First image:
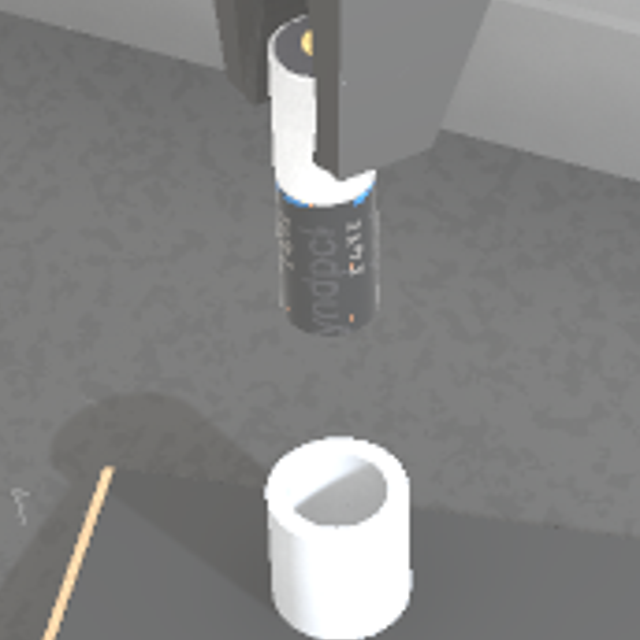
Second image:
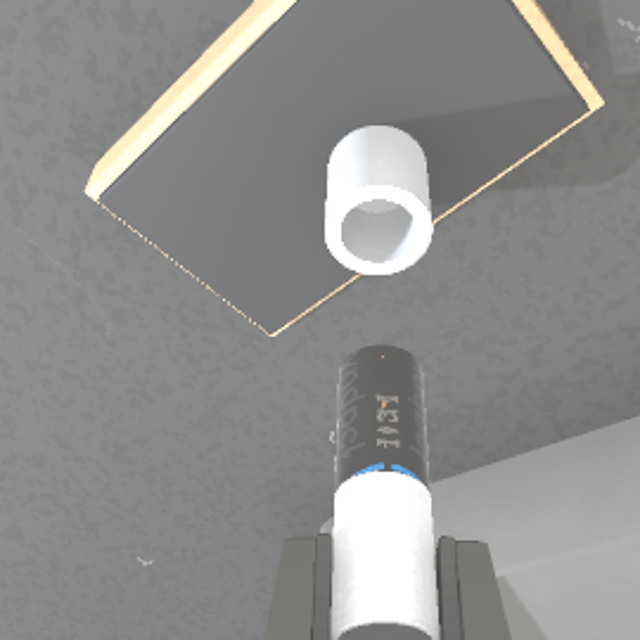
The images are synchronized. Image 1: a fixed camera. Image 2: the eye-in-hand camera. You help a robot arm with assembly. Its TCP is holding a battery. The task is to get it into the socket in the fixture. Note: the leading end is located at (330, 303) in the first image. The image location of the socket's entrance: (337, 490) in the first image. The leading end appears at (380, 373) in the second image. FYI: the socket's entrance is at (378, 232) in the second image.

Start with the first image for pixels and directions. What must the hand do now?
It's lined up and straight, so push it straight in.
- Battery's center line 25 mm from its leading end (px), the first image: (325, 179)
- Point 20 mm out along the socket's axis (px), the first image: (334, 401)
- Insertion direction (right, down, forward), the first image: [0.01, 0.71, 0.70]
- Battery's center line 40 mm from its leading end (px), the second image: (383, 580)
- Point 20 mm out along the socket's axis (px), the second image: (379, 294)
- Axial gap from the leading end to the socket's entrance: 41.0 mm
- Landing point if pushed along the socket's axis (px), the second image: (378, 232)
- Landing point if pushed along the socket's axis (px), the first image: (337, 490)
